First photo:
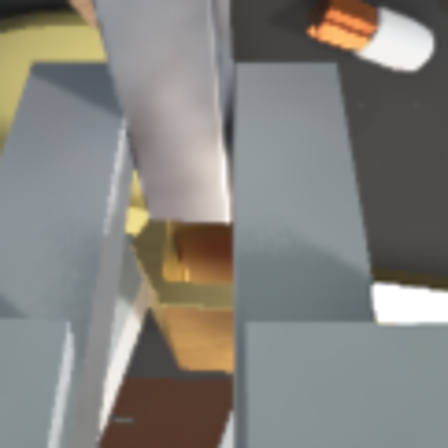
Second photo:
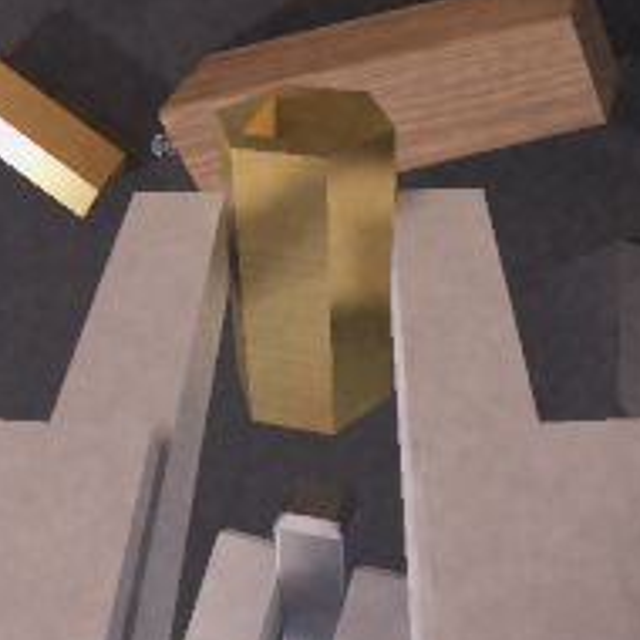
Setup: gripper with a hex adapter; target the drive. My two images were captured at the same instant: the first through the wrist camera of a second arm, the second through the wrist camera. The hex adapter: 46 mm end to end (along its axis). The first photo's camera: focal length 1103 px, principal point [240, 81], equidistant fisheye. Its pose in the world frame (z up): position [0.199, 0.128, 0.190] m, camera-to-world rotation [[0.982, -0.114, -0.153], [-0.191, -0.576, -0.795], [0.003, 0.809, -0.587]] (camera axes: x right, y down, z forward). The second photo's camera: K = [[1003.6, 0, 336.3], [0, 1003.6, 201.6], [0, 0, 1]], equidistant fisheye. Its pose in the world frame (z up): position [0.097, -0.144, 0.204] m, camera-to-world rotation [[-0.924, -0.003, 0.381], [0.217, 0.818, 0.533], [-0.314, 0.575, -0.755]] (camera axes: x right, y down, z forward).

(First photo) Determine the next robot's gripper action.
It's lined up and straight, so push it straight on.
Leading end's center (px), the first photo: [203, 246]
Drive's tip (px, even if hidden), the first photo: [193, 186]
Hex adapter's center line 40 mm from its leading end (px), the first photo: [213, 312]
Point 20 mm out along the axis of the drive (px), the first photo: [201, 232]
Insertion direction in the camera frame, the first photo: [-0.02, -0.47, -0.88]
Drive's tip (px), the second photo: [317, 500]
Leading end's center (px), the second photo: [313, 384]
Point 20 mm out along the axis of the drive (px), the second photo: [314, 415]
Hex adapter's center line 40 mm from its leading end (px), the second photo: [304, 158]
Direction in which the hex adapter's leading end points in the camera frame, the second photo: [0.02, 0.87, 0.48]
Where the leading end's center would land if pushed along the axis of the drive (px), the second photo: [317, 500]
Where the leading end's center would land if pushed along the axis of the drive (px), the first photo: [193, 187]
